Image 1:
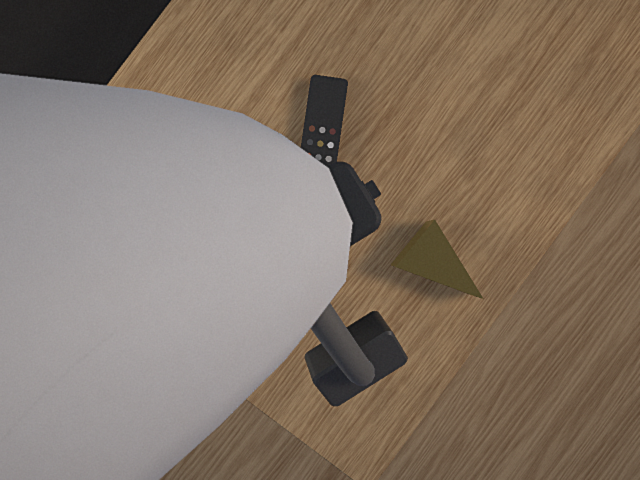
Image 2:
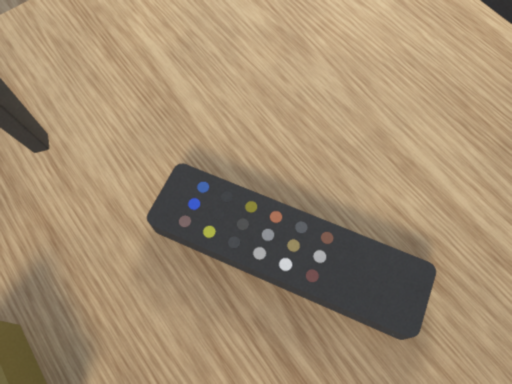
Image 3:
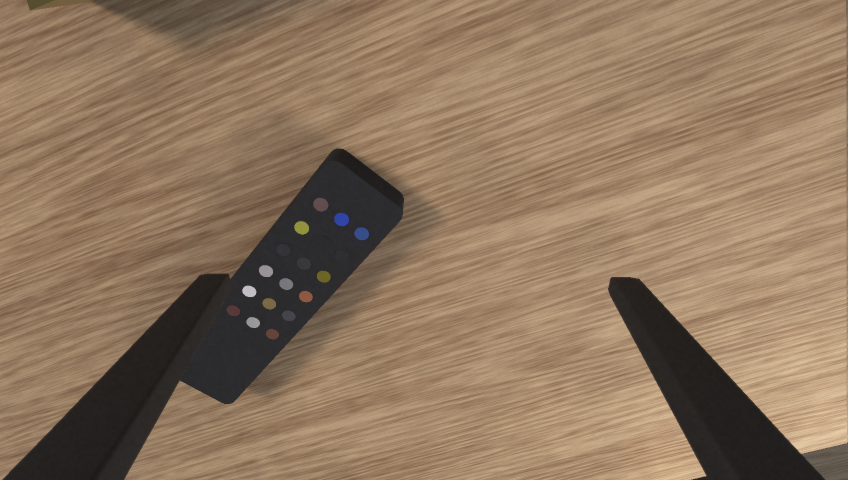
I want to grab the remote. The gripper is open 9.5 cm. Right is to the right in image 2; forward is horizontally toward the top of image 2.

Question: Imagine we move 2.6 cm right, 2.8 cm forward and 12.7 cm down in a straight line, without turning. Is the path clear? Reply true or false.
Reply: false
